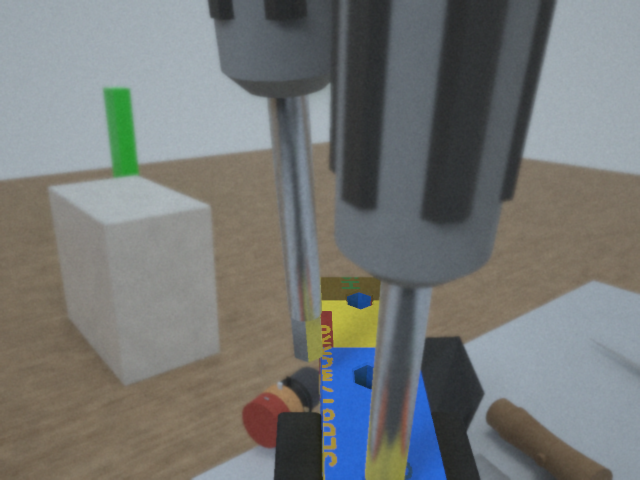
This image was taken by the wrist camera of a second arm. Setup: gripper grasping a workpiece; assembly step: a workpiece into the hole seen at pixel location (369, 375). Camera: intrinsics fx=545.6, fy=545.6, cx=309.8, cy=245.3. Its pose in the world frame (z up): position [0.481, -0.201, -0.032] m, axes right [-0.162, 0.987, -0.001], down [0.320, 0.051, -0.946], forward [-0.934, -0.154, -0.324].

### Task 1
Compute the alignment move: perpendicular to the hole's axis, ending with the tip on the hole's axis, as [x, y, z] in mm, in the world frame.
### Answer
[-2.2, 11.4, 0.1]
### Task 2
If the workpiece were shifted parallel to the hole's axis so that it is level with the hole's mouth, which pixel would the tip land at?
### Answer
(308, 376)
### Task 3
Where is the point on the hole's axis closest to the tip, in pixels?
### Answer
(370, 351)
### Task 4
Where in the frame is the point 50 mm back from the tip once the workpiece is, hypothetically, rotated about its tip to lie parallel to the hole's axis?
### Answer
(308, 81)
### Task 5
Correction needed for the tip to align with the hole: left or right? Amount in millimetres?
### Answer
Right, 12 mm
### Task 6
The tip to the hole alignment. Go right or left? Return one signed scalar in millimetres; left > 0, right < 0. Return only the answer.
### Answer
-12
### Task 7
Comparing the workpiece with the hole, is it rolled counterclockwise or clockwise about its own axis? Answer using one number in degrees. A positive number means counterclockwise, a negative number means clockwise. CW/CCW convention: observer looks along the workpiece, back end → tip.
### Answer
0
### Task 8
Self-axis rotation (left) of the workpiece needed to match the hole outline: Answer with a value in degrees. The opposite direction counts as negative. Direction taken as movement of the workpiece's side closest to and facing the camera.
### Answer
0
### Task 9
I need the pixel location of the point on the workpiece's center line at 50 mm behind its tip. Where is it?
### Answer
(286, 81)
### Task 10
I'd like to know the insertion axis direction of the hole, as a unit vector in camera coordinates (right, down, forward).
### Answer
[0.00, 0.85, 0.53]
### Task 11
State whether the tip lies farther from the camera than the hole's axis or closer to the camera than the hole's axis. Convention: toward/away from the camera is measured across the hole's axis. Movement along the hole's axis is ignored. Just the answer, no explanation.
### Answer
Closer
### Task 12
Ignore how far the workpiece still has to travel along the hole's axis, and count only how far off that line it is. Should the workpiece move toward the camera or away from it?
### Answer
away
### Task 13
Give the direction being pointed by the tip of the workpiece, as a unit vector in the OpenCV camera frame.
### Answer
[0.06, 0.85, 0.53]
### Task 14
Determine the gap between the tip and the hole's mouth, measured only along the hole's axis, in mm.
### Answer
6 mm
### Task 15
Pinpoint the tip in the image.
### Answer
(308, 352)
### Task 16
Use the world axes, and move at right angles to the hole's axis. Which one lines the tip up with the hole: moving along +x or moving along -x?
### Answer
-x
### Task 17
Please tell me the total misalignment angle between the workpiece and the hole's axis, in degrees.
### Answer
3 degrees
